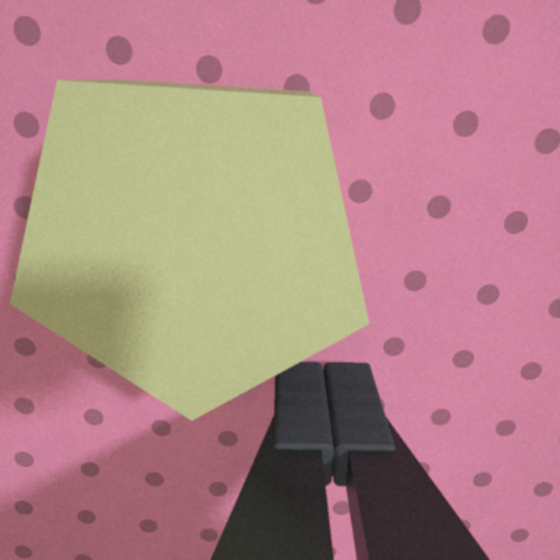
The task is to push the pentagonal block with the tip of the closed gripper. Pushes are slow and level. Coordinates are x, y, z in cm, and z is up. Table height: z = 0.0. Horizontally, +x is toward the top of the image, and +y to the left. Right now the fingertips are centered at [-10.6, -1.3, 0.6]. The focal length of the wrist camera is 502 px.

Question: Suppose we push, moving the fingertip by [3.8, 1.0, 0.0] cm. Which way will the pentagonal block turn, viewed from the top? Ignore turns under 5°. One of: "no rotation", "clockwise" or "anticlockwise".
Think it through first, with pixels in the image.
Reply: The push goes from [322, 378] to [277, 212].
In the image, it goes mostly up.
The center of mass is at [203, 232]. Projected to the push's height, it's at [210, 220].
The push's line passes right of the center of mass.
Pushing up, right of the center of mass, turns it counterclockwise.
Answer: anticlockwise

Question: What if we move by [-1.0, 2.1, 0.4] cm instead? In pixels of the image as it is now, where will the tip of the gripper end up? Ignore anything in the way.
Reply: [228, 424]

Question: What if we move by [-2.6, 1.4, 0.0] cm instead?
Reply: [261, 468]
